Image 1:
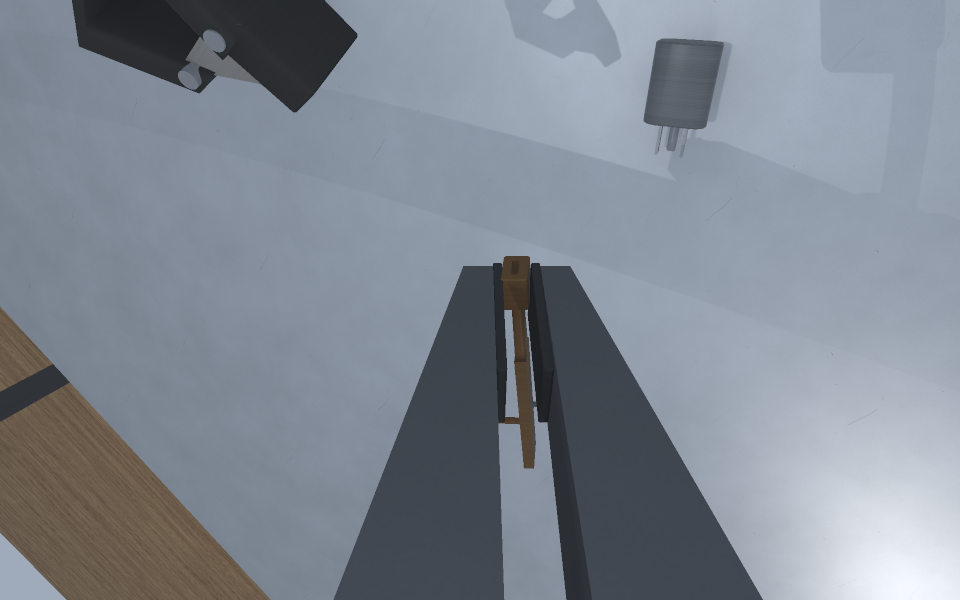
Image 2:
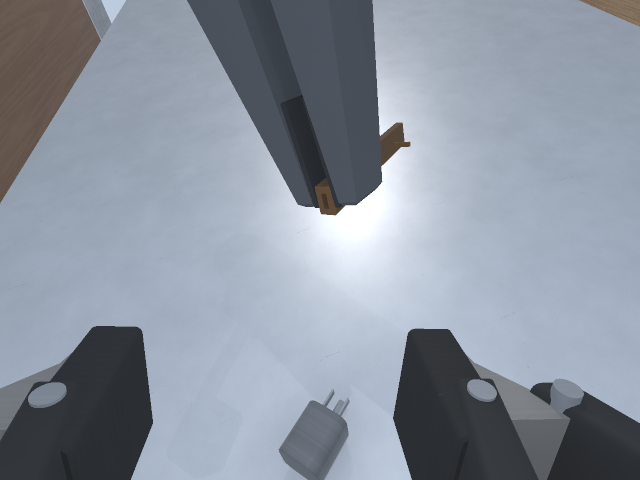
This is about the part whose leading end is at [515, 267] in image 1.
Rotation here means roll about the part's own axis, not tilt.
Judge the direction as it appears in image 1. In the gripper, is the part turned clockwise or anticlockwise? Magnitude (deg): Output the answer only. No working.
clockwise, 8 degrees

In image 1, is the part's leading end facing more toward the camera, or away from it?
toward
